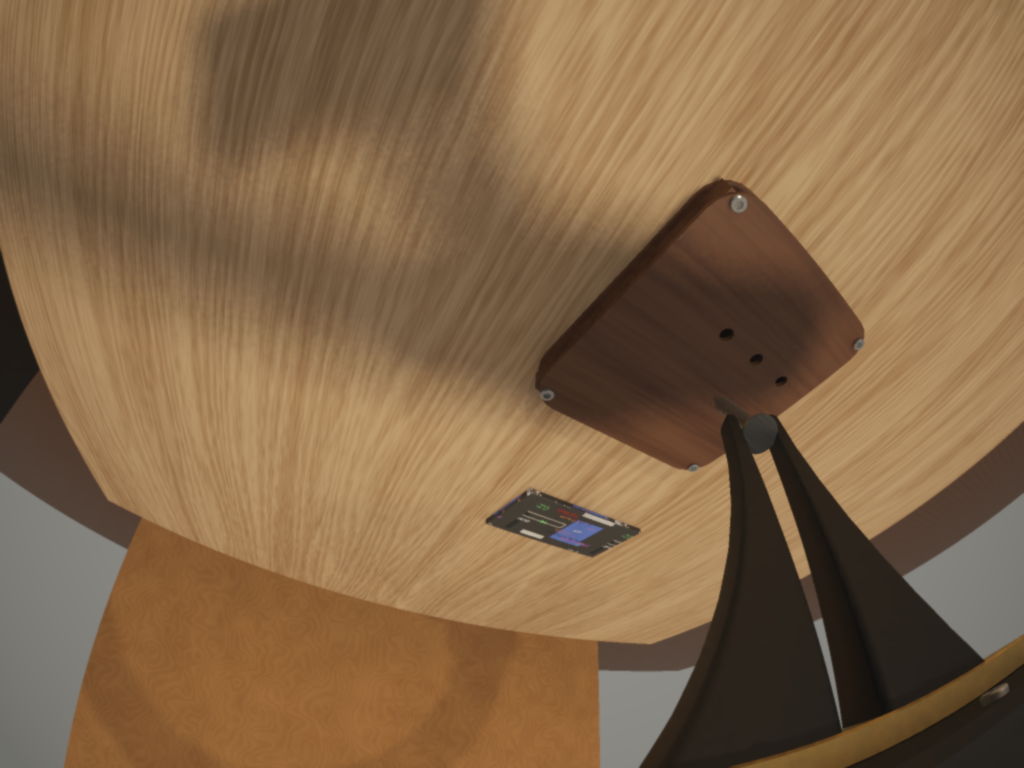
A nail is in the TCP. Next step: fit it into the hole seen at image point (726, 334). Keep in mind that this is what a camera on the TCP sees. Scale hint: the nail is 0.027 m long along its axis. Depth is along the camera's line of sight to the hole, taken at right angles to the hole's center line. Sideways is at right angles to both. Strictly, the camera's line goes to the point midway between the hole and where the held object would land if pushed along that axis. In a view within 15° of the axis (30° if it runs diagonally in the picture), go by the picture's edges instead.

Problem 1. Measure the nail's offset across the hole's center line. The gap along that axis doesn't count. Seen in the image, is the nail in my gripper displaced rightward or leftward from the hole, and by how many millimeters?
Leftward, 10.8 mm

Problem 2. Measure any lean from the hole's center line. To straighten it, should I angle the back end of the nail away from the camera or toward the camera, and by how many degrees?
Away from the camera, 24 degrees

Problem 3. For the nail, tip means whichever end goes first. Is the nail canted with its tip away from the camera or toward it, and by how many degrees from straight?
Tip away from the camera, 24°

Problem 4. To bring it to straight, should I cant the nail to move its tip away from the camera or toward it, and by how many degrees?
Tip toward the camera, 24°

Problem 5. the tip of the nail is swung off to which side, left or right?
left

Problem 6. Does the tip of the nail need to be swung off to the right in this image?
Yes.
